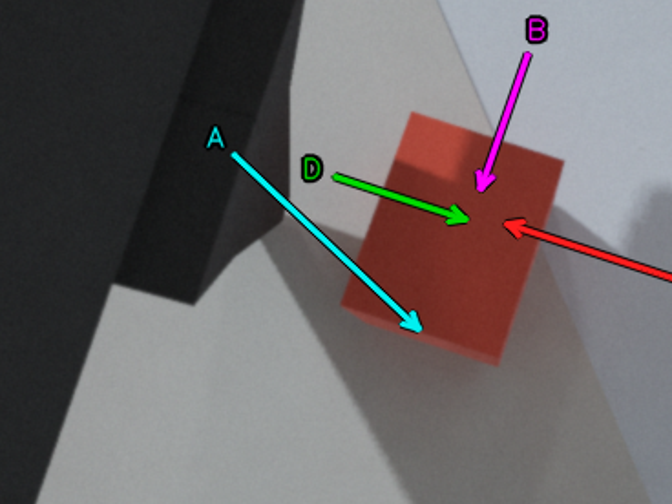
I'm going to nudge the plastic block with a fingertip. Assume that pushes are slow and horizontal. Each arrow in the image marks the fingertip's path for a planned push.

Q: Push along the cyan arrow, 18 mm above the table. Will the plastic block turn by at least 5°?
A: Yes
